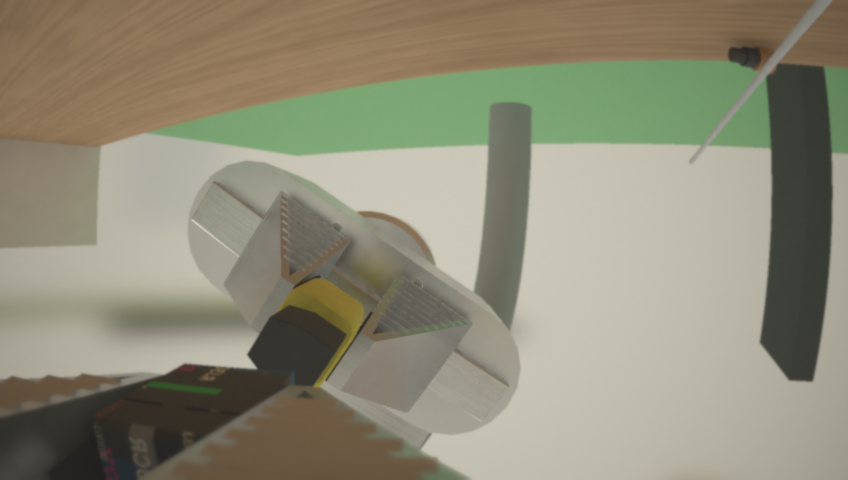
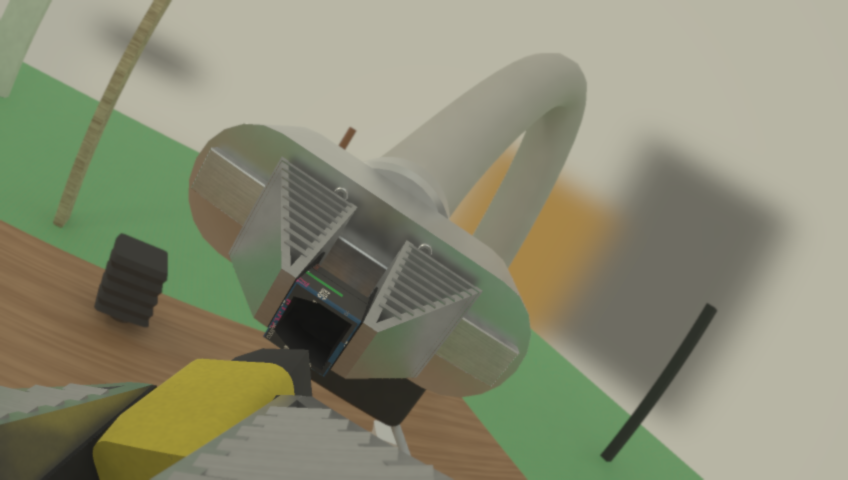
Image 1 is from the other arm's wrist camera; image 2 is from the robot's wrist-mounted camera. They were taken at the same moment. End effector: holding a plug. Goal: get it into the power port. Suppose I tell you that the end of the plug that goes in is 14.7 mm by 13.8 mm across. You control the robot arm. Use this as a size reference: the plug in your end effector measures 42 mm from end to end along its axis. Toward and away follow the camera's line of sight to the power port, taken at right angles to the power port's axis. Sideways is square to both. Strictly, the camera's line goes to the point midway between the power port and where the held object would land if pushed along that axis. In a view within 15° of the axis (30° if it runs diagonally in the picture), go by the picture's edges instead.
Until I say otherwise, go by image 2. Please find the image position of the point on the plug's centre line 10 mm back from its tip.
(256, 405)
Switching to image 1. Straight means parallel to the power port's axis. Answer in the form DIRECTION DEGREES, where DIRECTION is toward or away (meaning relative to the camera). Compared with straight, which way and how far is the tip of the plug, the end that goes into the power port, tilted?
toward 2
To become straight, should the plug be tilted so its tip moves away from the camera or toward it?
It should be tilted so its tip moves away from the camera.
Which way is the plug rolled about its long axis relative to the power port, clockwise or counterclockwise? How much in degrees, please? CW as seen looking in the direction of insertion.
counterclockwise, 35°
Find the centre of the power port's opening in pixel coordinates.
(243, 419)
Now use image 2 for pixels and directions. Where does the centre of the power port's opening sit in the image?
(309, 330)
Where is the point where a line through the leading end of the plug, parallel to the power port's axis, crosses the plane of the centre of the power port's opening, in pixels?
(303, 340)
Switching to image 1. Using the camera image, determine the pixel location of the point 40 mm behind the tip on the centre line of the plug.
(324, 319)
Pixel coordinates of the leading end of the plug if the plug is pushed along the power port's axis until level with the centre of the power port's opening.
(240, 401)
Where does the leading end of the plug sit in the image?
(287, 357)
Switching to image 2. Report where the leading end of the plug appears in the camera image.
(274, 382)
